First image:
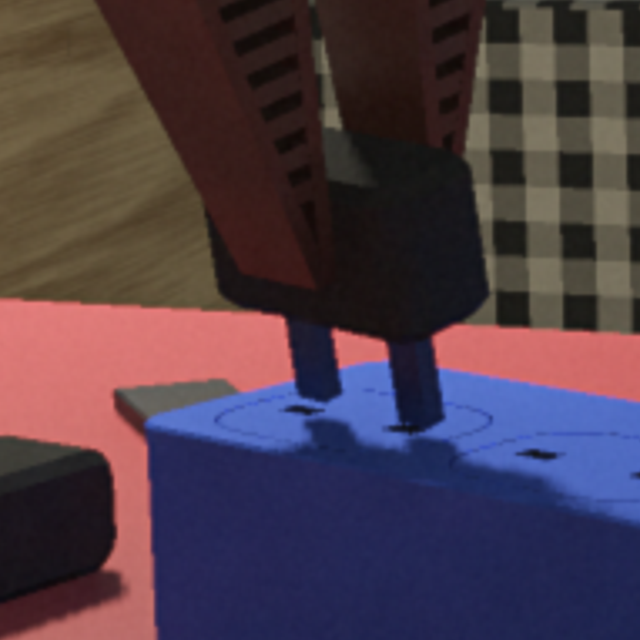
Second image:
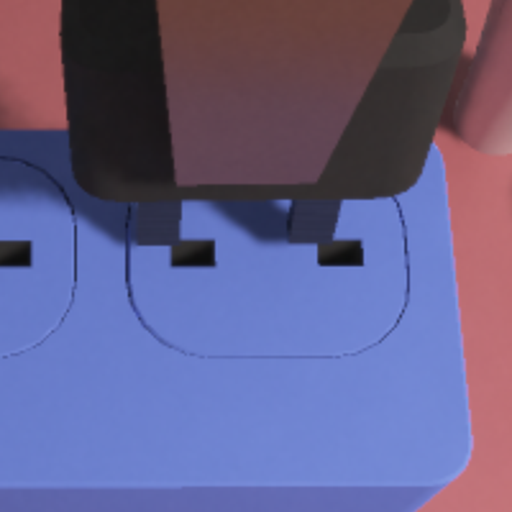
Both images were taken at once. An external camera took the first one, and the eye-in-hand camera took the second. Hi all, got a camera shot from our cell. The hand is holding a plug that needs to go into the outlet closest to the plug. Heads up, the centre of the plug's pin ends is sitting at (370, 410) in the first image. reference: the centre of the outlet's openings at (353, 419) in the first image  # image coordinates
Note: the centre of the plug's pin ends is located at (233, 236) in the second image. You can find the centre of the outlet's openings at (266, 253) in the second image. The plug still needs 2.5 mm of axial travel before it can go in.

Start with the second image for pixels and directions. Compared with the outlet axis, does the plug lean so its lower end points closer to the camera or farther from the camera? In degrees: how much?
Closer, 10.3°
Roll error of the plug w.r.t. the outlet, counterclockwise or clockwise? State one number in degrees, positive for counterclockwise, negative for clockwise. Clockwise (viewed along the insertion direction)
-1.3
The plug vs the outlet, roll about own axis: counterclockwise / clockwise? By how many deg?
Clockwise, 1.3°
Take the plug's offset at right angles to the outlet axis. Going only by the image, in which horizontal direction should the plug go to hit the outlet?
Rightward
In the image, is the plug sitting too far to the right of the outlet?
No
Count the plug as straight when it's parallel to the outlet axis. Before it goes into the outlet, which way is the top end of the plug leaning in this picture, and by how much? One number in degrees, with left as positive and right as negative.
5.3°
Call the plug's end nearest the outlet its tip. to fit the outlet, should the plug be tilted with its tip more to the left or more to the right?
left
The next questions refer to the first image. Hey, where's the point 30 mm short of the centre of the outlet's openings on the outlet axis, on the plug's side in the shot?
(345, 229)
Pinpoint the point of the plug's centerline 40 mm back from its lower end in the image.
(332, 167)
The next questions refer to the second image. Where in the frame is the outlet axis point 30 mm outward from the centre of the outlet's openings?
(303, 133)
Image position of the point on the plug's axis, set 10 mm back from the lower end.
(238, 189)
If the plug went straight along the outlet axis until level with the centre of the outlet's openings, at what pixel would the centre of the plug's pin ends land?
(231, 245)
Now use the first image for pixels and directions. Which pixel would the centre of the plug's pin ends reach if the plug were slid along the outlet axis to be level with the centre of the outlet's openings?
(371, 425)
